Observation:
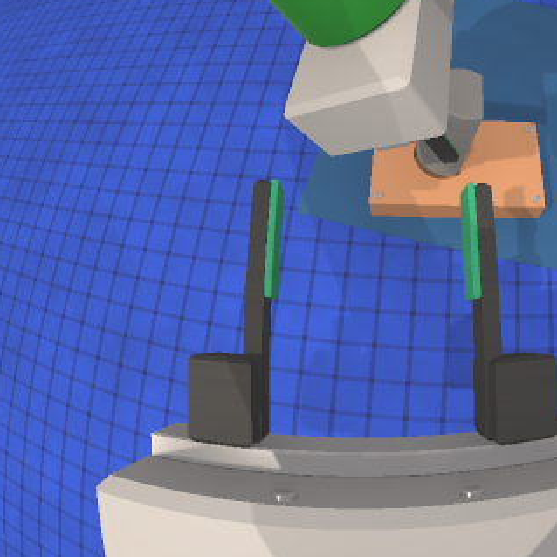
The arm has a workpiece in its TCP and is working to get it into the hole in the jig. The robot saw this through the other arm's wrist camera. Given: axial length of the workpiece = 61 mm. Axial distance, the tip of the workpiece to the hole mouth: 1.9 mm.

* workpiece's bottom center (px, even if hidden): (443, 152)
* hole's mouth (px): (442, 153)
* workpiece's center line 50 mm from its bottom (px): (461, 103)
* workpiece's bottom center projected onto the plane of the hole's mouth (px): (443, 153)
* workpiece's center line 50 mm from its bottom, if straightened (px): (448, 105)
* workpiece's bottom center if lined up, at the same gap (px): (442, 151)

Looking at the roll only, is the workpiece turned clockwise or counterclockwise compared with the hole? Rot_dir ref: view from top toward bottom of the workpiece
clockwise

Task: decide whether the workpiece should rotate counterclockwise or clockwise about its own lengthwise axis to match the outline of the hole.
counterclockwise

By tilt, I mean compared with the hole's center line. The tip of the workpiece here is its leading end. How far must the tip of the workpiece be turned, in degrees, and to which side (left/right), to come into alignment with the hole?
8 degrees, right

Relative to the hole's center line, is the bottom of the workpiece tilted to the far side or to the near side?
near side

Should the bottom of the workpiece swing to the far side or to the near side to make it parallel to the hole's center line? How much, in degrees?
far side, 3 degrees
